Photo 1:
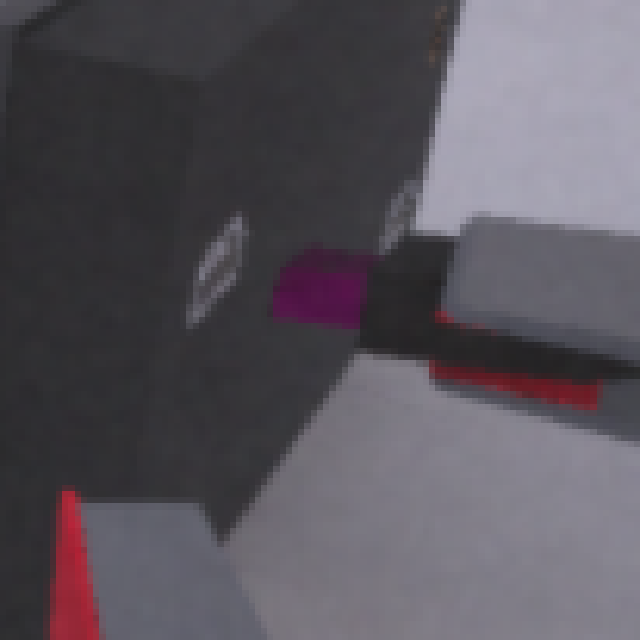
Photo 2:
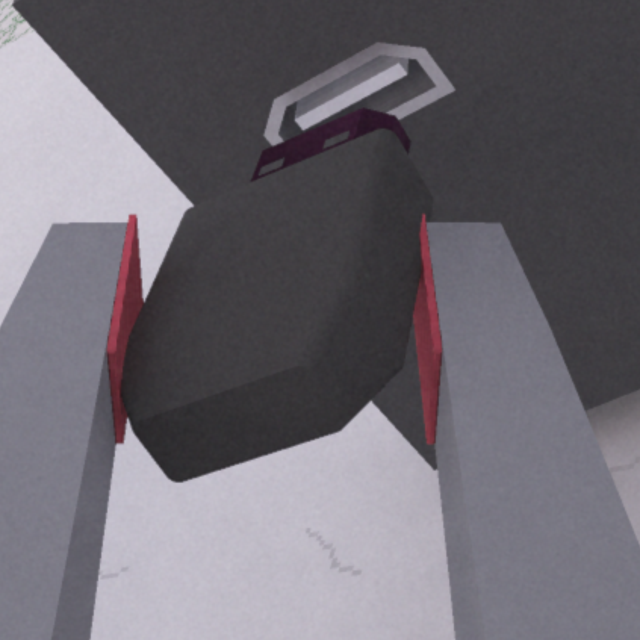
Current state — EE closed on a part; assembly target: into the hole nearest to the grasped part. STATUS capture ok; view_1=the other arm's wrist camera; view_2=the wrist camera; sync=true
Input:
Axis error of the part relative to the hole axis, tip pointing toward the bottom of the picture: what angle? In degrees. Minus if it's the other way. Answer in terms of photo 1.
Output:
6.1
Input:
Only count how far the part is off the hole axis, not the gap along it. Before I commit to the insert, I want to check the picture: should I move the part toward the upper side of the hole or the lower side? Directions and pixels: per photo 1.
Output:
Move it toward the lower side in the picture.
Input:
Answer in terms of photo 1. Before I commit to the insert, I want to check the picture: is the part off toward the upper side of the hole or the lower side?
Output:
It's off toward the upper side in the picture.
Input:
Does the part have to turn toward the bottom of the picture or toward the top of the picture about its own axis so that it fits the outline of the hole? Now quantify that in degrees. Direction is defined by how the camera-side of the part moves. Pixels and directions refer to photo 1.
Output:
4.6 deg down
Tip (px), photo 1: (292, 278)
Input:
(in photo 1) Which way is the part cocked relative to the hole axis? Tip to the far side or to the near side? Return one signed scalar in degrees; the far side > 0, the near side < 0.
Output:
3.5
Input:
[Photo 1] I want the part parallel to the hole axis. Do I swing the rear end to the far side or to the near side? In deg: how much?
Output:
3.5 deg to the far side
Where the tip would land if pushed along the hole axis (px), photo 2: (332, 98)
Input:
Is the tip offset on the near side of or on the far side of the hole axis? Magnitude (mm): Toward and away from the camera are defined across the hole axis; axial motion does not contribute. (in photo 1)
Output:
1.4 mm to the near side
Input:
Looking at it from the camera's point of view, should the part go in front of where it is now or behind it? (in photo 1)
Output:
behind
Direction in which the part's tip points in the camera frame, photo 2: [0.18, -0.54, 0.82]
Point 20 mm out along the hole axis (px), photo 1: (418, 315)
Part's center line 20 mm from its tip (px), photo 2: (281, 286)
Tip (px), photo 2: (325, 149)
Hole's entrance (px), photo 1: (218, 267)
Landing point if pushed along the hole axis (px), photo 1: (217, 260)
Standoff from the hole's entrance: 7.6 mm
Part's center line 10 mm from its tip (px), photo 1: (395, 291)
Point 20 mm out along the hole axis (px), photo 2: (333, 245)
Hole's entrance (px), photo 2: (349, 102)
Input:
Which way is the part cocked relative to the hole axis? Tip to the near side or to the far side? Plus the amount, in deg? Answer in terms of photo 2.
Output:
4.6 deg to the far side
